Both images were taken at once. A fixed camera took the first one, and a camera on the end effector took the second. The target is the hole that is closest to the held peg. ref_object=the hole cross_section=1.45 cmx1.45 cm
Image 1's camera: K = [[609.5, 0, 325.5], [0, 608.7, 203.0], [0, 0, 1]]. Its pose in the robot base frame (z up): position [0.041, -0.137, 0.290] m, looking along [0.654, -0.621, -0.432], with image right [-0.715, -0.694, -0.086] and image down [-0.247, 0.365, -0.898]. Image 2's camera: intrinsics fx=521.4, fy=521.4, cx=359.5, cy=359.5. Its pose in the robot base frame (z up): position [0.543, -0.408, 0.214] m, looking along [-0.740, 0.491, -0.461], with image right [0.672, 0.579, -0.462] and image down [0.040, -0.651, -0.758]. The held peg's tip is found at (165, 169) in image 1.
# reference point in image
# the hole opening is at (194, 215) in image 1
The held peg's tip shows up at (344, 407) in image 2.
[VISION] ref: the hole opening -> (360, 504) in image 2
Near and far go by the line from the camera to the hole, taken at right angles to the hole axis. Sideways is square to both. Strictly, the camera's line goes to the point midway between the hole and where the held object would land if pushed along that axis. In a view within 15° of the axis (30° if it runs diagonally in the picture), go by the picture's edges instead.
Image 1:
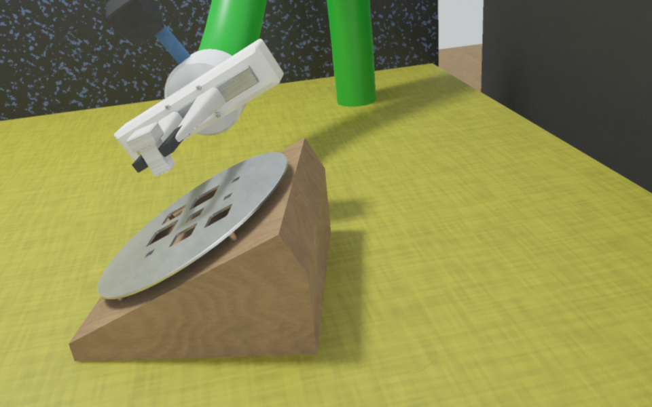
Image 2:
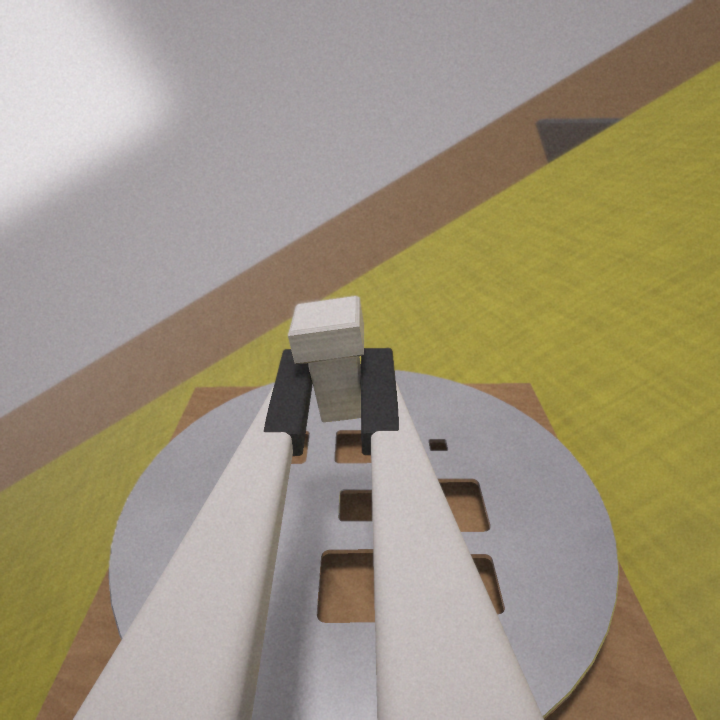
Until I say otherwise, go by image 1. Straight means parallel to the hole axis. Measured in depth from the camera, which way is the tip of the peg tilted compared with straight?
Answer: Away from the camera

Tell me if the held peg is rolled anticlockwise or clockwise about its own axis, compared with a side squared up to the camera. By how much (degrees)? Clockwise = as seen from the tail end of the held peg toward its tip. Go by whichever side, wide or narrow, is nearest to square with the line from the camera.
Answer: Clockwise, 26°

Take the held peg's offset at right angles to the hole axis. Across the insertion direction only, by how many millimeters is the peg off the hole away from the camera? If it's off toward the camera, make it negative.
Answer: -3.3 mm

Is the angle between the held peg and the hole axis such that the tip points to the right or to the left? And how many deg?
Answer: Left, 6°

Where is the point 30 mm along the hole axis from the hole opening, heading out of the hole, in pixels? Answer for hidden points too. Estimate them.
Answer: (170, 183)

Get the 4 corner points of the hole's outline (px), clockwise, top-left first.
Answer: (189, 214), (204, 206), (199, 215), (184, 223)

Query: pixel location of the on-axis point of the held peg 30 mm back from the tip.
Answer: (143, 134)

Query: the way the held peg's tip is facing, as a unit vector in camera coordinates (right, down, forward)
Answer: [0.40, 0.82, 0.40]

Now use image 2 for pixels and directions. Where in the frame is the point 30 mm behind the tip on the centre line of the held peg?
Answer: (326, 321)

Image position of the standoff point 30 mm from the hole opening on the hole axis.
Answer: (358, 437)

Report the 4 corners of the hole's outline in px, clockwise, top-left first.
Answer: (340, 489), (380, 489), (381, 520), (338, 521)

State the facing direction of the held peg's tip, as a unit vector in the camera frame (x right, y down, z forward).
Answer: [0.15, 0.86, 0.49]

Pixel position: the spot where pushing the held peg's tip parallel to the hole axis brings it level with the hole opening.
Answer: (348, 501)

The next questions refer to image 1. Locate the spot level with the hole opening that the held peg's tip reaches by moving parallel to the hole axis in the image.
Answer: (198, 213)

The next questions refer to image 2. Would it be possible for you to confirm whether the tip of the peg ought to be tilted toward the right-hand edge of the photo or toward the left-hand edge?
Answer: It ought to be tilted toward the left-hand edge.

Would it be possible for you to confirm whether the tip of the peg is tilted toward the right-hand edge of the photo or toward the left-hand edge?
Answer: It is tilted toward the right-hand edge.
